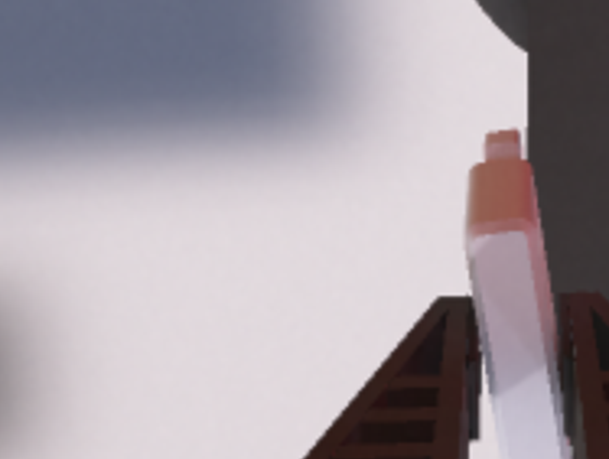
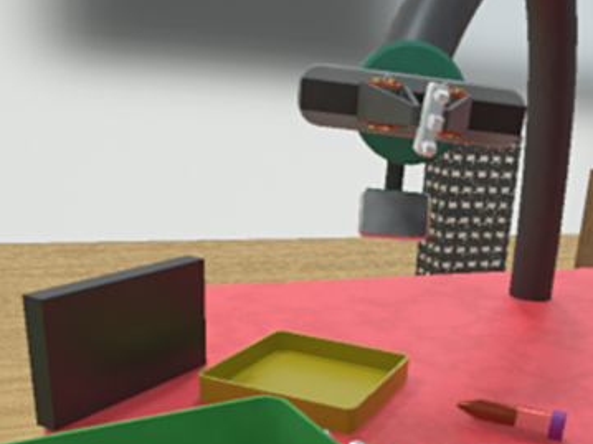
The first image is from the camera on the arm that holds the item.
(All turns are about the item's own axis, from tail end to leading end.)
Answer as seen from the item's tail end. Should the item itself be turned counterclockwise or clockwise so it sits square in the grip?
clockwise
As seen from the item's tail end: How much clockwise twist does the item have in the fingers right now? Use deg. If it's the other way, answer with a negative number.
-7
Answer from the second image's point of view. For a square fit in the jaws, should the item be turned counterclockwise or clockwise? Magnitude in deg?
counterclockwise, 7°
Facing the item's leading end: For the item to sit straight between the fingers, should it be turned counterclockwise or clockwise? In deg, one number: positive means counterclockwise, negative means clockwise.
7
